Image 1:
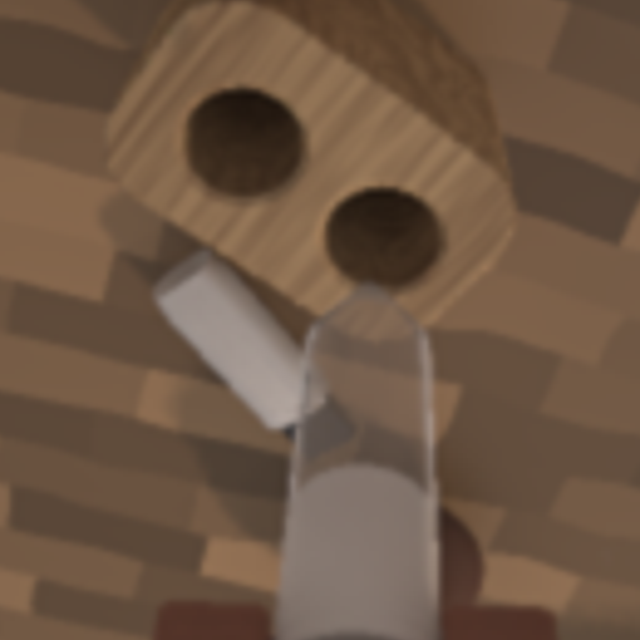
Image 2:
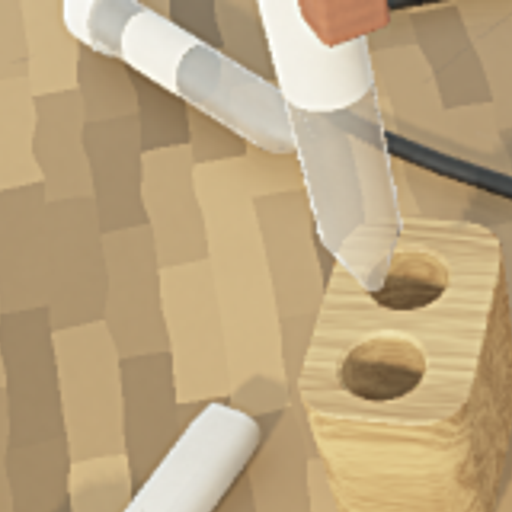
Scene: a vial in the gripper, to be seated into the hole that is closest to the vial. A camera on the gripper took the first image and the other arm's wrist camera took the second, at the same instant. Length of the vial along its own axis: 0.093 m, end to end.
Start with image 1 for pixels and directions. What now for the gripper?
Move the vial 1.7 mm right and 2.5 mm away from the camera. Then guide it straight in.

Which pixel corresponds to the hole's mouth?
[382, 241]

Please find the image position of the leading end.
[368, 295]

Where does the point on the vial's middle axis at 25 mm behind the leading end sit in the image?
[365, 404]

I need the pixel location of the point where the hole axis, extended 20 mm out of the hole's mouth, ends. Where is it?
[381, 311]

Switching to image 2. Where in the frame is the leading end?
[373, 284]

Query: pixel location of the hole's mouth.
[382, 365]

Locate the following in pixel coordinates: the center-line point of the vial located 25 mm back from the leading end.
[349, 180]

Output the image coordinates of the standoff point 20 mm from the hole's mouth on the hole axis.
[365, 293]

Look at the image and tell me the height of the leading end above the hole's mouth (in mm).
19.8

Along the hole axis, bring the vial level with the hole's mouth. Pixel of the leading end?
[389, 355]

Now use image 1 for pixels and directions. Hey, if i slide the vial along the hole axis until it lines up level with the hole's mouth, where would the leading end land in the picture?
[370, 227]
